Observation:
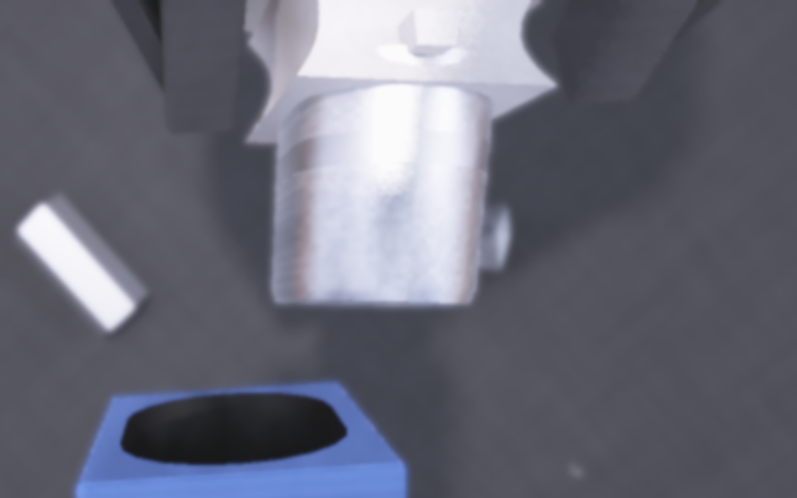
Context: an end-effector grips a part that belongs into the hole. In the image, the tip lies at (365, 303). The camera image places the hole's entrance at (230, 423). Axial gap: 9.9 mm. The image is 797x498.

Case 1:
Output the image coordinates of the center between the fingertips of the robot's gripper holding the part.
(395, 81)

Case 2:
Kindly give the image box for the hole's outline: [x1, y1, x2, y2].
[120, 392, 347, 465]

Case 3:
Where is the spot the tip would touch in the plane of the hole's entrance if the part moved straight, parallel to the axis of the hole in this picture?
(366, 398)

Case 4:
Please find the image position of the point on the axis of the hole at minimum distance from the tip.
(225, 322)

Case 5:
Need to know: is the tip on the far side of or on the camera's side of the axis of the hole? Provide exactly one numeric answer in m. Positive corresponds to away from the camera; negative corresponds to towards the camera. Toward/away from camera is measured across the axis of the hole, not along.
0.009

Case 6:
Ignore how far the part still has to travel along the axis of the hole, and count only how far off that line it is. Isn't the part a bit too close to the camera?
No

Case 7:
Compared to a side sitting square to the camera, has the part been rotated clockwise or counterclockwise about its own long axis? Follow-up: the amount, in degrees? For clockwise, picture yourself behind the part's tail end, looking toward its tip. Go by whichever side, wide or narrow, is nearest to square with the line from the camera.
15 degrees counterclockwise

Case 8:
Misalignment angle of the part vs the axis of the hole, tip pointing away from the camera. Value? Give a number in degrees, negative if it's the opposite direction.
-7

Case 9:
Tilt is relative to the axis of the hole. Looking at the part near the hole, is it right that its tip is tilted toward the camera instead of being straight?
Yes

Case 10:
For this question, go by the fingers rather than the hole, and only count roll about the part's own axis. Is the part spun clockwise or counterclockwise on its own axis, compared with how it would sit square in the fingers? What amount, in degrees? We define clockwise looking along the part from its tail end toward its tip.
3 degrees counterclockwise

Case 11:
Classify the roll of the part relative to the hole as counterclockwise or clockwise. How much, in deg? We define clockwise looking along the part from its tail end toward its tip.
5 degrees counterclockwise

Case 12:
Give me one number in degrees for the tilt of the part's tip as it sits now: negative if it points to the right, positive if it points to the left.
+4°

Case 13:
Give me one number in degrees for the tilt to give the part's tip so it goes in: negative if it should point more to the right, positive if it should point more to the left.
-4°

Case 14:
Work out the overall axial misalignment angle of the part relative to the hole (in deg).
8
